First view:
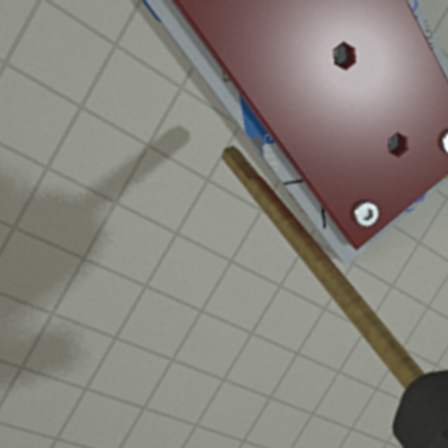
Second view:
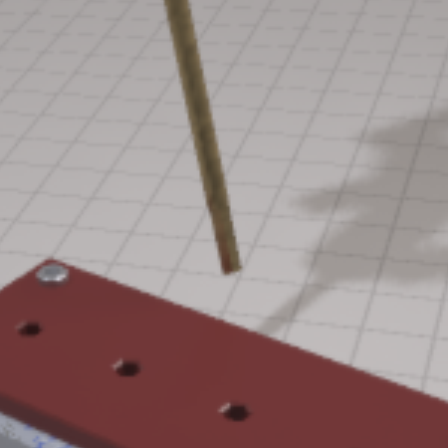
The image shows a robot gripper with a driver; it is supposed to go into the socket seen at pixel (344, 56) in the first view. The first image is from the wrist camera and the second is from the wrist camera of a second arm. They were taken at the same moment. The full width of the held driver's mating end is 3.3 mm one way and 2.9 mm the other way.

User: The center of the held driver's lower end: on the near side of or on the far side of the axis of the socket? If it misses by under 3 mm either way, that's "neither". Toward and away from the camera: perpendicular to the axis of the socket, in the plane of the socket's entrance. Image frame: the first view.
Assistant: near side
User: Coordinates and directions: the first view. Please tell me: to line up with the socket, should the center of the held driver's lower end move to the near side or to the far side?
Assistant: far side
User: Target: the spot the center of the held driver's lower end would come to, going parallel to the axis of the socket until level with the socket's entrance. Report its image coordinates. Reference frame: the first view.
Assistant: (225, 150)
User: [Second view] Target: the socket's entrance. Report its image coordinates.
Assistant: (127, 367)
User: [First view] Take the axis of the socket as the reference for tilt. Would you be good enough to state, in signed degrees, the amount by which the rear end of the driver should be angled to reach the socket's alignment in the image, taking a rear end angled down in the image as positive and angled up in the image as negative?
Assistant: -13°
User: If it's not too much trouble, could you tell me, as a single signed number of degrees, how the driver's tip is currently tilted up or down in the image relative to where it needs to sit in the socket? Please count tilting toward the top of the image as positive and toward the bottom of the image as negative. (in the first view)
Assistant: +13°
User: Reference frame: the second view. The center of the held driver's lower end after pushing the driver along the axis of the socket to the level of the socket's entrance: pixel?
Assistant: (231, 287)
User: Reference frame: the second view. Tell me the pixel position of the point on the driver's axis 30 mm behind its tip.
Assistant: (189, 65)
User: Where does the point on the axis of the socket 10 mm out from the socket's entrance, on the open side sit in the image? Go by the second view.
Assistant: (125, 306)
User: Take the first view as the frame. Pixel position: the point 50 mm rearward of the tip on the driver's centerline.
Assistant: (385, 344)
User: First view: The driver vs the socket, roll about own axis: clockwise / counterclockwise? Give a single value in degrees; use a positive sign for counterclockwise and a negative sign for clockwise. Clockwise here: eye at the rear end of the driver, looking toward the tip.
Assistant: -17
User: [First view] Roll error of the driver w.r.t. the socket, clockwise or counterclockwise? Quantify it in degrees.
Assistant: clockwise, 17°
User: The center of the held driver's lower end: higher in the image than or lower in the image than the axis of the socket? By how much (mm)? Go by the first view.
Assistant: lower, 23 mm
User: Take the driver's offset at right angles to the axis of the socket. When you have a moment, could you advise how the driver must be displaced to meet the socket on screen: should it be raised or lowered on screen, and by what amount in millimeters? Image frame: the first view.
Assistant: Raised, 23 mm
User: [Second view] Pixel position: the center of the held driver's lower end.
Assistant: (232, 271)
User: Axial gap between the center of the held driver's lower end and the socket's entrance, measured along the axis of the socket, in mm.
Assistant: 3 mm
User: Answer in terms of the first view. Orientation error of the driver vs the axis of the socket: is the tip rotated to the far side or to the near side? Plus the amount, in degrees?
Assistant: near side, 14°
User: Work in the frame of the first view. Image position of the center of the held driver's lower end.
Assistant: (230, 153)
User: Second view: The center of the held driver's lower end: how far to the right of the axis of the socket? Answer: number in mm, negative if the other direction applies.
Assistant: 15
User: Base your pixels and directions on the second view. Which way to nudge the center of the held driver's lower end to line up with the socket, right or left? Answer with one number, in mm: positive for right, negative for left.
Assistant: -15
